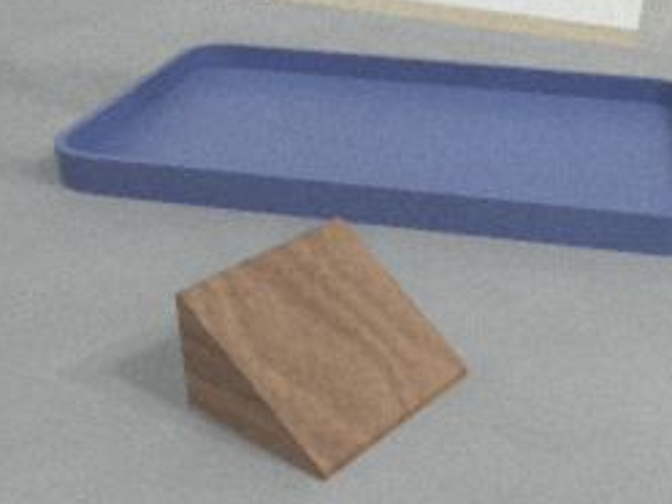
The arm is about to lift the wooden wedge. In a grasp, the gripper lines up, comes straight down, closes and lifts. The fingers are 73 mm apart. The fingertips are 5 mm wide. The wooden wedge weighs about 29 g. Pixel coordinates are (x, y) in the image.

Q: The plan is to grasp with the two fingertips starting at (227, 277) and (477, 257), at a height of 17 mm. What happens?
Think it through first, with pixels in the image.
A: Way in: clear.
The fingers overlap it by 15 mm from their tips.
They meet a corner or a slope.
That's too steep for friction to hold.
Answer: It slips out as the fingers close.
